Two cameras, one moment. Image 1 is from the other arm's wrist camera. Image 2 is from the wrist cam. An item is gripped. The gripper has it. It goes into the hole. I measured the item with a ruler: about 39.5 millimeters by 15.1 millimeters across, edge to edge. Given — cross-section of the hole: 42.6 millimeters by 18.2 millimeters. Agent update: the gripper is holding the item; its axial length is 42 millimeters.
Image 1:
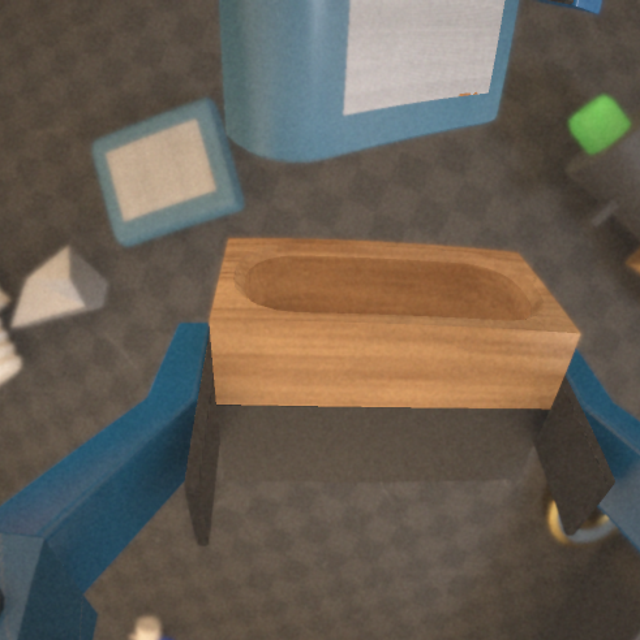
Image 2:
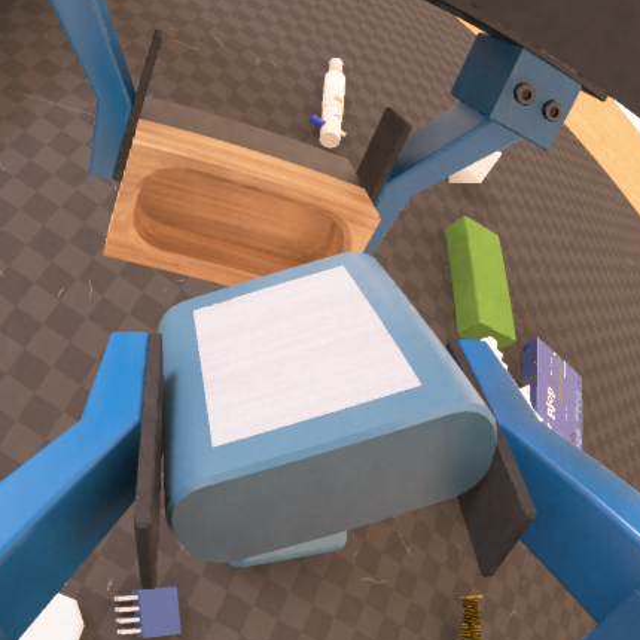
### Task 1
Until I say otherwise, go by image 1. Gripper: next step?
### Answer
Swing the item's tail end 10° further from the camera, pivoting on its leading end. Twist it 35° clockwise, as seen from its tail end. Move the item 4.6 mm to the right. Then push it straight in.
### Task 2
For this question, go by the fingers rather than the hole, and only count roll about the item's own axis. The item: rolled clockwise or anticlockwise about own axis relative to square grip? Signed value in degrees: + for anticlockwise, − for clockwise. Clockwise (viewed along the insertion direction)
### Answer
+19
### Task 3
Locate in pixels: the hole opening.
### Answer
[393, 276]
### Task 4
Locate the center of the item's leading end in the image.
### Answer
[376, 118]
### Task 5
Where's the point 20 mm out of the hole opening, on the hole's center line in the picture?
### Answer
[410, 140]
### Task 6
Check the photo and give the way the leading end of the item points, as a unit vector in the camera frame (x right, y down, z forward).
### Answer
[0.01, 0.63, 0.77]
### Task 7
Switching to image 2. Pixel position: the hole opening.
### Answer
[241, 234]
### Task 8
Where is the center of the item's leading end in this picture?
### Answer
[274, 313]
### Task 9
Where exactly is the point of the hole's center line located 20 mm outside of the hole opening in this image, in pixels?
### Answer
[250, 293]
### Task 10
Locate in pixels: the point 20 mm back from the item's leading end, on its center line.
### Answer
[299, 380]
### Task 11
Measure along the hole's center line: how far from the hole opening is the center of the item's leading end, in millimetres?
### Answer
22.5 mm
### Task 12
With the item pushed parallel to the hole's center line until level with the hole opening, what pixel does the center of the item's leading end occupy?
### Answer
[261, 243]
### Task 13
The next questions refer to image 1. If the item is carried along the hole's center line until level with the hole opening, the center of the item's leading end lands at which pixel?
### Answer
[362, 272]
